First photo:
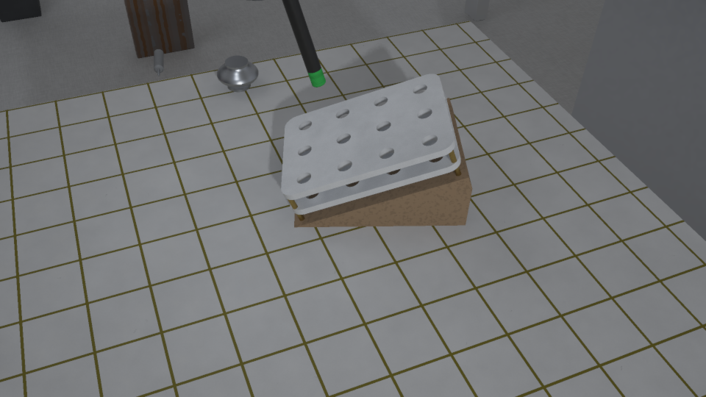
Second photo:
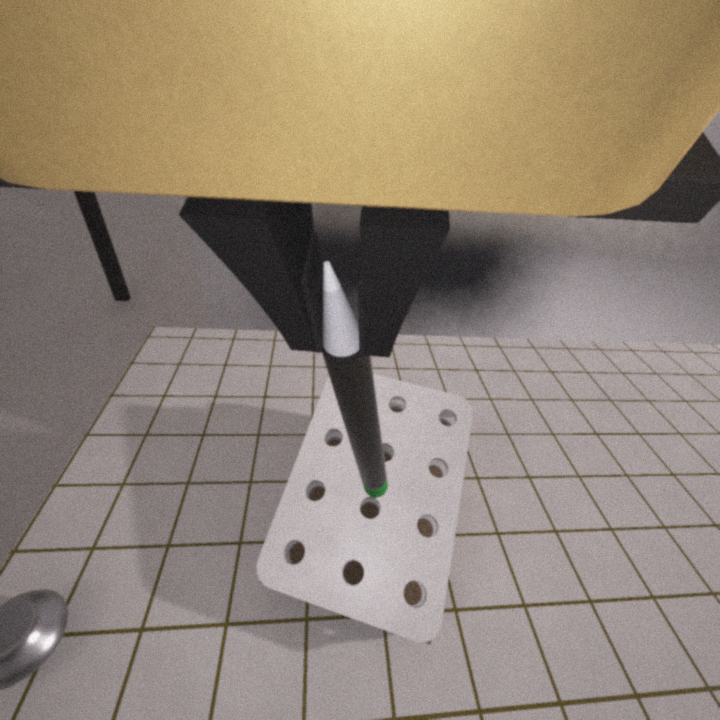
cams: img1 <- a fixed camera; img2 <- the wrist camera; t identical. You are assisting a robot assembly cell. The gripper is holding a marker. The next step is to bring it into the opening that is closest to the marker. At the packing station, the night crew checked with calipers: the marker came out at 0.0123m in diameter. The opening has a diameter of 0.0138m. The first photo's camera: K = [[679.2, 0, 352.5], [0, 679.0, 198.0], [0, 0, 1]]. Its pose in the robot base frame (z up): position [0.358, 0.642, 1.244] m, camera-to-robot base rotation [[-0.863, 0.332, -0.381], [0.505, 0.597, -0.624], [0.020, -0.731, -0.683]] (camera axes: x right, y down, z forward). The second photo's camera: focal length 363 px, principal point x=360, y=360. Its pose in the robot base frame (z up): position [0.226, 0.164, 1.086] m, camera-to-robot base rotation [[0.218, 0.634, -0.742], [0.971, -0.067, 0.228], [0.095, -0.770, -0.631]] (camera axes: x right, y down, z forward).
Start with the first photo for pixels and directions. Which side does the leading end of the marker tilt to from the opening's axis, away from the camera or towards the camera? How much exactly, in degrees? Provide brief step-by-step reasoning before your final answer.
If it were straight, the marker would be seen about 59° from end-on
It's seen about 65° from end-on
Its tail end leans 65 - 59 = 6° away from the camera, so its leading end points towards the camera
Answer: 6 degrees towards
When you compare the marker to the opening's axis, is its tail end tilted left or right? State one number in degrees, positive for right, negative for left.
6
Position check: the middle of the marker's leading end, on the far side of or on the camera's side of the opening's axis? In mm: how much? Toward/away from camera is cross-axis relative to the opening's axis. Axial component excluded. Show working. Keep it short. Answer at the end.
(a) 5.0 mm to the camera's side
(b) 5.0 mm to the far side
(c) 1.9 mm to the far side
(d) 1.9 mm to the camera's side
Leading end at x=319, y=84, opening at x=343, y=138
Gap along the axis ≈ 63.4 mm
Pushed straight in, it lands at x=345, y=139
Its miss has a component of 1.2 px towards the camera
Scale that way ≈ 0.64 px/mm
Offset = 1.2 / 0.64 = 1.9 mm
Answer: d
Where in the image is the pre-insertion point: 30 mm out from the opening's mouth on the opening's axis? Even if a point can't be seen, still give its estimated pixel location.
x=331, y=113
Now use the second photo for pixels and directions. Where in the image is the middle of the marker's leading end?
x=375, y=485
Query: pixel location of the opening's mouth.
x=370, y=507
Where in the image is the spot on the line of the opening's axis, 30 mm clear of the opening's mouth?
x=370, y=499
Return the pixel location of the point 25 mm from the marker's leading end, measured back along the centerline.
x=372, y=468
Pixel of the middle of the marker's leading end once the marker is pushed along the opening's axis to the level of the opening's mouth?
x=373, y=505
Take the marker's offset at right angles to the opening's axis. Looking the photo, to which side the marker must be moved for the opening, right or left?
Left
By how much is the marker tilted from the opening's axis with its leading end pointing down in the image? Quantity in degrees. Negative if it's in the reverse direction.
6
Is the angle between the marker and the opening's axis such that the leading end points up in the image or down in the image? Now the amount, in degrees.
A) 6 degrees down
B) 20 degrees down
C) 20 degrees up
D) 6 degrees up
A
